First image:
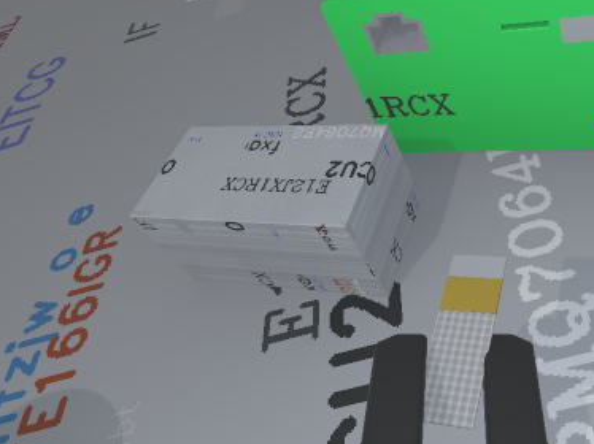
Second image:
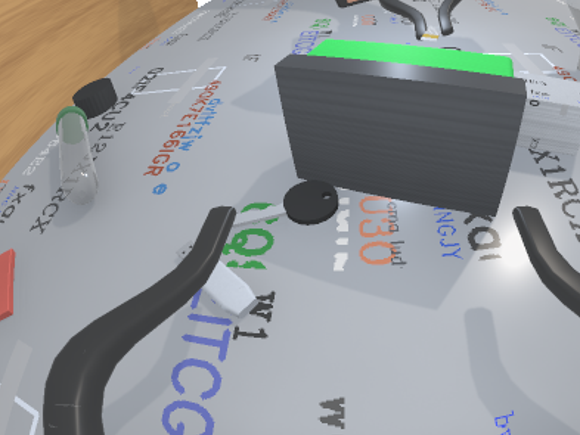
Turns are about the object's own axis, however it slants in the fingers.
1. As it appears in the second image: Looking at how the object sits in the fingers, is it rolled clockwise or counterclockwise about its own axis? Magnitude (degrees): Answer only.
Clockwise, 16 degrees
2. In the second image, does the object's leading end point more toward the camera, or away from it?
Toward
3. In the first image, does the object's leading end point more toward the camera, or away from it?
Away
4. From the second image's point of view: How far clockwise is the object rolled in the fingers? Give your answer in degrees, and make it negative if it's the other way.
16
